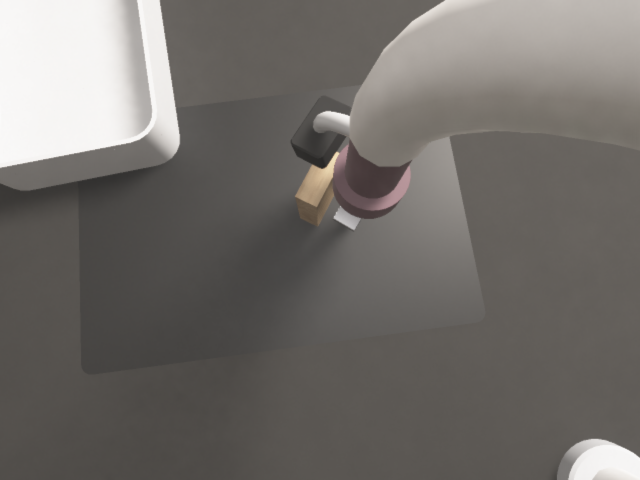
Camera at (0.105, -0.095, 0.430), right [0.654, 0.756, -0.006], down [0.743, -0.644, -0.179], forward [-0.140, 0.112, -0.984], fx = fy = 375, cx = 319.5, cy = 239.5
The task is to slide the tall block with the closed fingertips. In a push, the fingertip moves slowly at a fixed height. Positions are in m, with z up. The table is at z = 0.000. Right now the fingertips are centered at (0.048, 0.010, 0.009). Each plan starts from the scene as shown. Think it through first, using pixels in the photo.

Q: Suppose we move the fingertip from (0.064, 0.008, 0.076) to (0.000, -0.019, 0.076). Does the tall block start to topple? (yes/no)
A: Center of mass: (320, 189)
Path: (374, 205) to (310, 175)
The push is 0.076 m up, and the edge of the base is 0.012 m past the center of mass.
Tipping takes table friction over about 0.2, and most tables have more.
Answer: yes

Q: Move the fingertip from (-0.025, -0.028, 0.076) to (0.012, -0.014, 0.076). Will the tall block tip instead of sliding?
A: Center of mass: (320, 189)
Path: (287, 163) to (322, 180)
The push is 0.076 m up, and the edge of the base is 0.012 m past the center of mass.
Tipping takes table friction over about 0.2, and most tables have more.
Answer: Yes
